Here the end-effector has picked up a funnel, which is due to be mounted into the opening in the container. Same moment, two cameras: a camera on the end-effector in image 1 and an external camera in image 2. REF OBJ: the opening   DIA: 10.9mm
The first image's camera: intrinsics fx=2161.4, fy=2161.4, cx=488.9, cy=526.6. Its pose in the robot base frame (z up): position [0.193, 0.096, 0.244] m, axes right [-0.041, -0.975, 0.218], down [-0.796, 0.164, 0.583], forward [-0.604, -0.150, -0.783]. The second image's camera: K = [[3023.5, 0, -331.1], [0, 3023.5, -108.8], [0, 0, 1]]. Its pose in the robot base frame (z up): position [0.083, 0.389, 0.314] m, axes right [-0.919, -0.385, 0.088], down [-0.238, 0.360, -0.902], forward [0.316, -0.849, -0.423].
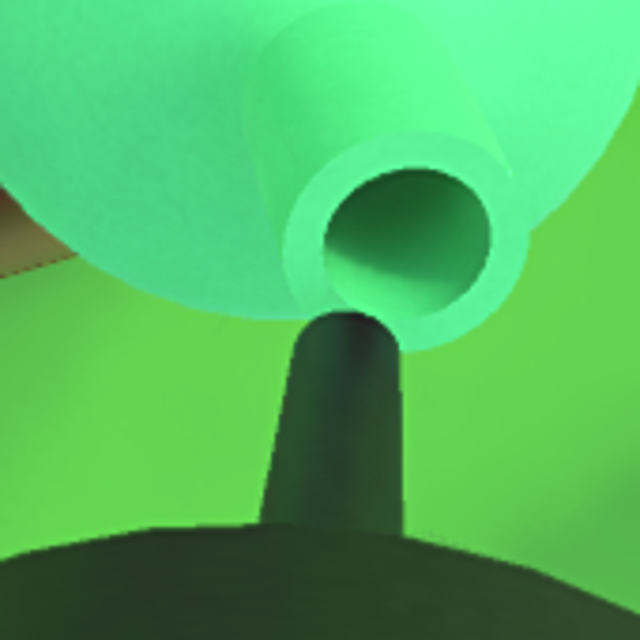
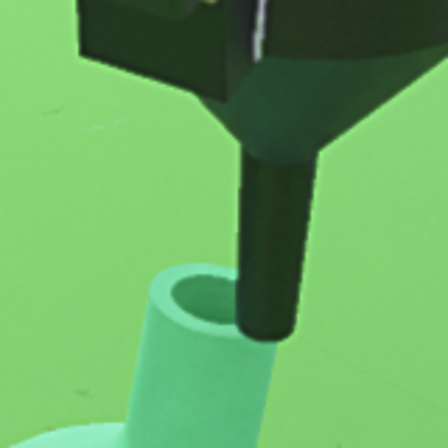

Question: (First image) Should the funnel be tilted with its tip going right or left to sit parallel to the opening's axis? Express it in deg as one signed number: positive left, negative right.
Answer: 11
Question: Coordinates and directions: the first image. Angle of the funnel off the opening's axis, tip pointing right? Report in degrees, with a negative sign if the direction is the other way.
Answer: 11
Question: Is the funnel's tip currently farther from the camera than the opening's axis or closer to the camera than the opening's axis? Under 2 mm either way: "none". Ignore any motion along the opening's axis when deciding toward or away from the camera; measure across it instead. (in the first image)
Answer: farther
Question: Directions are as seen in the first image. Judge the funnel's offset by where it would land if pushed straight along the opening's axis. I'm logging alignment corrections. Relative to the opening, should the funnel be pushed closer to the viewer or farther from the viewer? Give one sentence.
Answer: It should be pushed closer to the viewer.
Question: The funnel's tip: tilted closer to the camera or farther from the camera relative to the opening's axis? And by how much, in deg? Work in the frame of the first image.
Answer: farther, 6°
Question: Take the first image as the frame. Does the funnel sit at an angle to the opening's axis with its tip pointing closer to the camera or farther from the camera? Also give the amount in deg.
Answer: farther, 6°
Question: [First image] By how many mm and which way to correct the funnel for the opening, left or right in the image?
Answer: 6.1 mm right
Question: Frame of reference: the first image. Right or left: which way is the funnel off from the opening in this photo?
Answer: It's off to the left.
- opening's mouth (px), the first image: (407, 245)
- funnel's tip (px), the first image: (346, 358)
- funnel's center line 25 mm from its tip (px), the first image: (326, 581)
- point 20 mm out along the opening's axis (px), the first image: (475, 416)
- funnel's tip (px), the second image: (265, 322)
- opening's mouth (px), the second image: (216, 299)
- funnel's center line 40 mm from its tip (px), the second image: (287, 49)
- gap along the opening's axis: 1.7 mm
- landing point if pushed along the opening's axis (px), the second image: (262, 334)
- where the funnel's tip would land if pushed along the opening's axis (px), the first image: (342, 344)
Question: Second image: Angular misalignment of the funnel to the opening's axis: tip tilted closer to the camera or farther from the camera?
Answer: farther
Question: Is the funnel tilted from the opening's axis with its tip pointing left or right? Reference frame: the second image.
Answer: right
